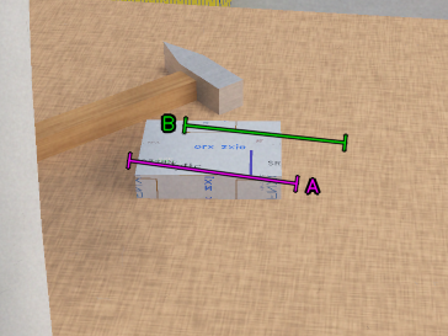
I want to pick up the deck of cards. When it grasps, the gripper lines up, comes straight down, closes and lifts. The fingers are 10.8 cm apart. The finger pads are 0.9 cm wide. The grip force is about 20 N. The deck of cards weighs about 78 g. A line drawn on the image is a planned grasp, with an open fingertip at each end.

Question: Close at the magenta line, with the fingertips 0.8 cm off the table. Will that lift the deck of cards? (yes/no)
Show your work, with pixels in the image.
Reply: Open fingertips: (129, 160) and (296, 183)
Way in: clear.
The fingers overlap it by 0.9 cm from their tips.
Width at the pads: 9.2 cm
Once gripped, the pads press on it about 10° from head-on.
Weight: about 78 g
Center of mass: (211, 158), 1.4 cm horizontally from the middle of where it's gripped
The pads can hold that.
Answer: yes
